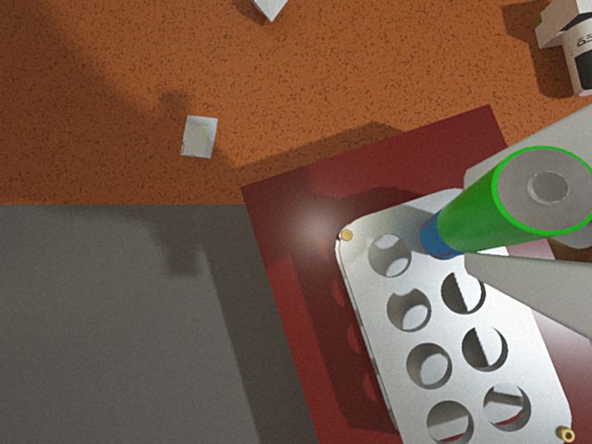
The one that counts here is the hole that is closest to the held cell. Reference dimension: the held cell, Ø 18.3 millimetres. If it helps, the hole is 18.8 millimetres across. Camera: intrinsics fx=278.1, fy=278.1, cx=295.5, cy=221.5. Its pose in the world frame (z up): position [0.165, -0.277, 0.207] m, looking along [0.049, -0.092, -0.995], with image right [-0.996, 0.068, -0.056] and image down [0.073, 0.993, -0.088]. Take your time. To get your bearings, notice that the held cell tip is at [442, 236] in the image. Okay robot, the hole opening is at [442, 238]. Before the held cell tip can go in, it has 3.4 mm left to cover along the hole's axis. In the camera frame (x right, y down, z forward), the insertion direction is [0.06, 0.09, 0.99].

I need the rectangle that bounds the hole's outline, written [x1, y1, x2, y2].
[420, 216, 465, 260]
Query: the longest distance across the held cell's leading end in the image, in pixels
48 px
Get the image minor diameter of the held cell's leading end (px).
43 px
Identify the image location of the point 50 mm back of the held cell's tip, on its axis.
[505, 207]
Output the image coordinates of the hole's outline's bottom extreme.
[445, 260]
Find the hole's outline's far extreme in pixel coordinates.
[465, 236]
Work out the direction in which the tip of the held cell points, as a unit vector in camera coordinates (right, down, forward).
[0.20, 0.19, 0.96]
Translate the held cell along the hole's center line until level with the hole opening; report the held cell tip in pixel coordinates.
[439, 236]
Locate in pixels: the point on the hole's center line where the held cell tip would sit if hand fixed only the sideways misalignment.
[446, 238]
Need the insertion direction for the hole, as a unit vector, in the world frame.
[0.00, 0.00, -1.00]
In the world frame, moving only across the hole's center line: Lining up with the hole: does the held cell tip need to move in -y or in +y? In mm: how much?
+y, 1 mm
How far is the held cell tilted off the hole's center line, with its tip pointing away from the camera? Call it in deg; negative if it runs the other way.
+8
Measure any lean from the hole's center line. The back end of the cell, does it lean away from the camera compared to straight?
No
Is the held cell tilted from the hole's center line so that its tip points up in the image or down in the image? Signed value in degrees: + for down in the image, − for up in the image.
+7
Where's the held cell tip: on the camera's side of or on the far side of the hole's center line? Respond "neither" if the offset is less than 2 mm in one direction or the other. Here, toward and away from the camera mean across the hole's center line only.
neither
